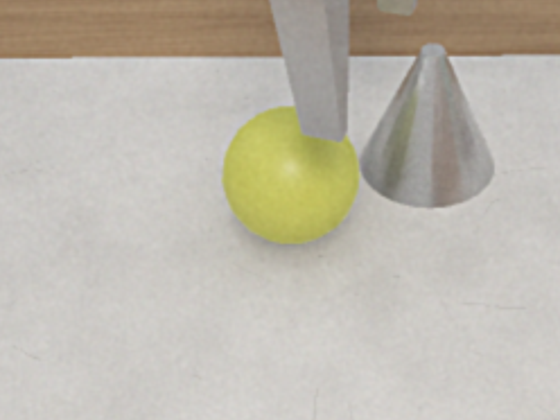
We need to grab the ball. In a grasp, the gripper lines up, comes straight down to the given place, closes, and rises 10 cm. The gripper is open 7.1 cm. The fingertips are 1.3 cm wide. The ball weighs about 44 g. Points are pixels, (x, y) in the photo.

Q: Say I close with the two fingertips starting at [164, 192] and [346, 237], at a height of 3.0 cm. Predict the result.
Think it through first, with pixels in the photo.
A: Way in: clear.
The fingers overlap it by 1.0 cm from their tips.
They only catch its edge, so the first finger pushes it aside.
Answer: A finger catches its edge, and pushes it aside.
